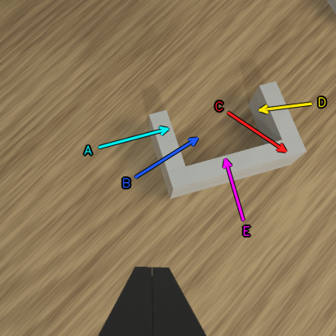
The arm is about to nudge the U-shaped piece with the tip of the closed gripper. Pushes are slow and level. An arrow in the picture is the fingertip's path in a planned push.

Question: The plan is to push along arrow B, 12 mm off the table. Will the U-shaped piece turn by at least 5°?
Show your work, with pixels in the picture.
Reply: The push goes from [136, 177] to [196, 138].
In the picture, it goes mostly right.
The center of mass is at [226, 150].
The push's line passes above the center of mass.
Pushing right, above the center of mass, turns it clockwise.
Answer: Yes.
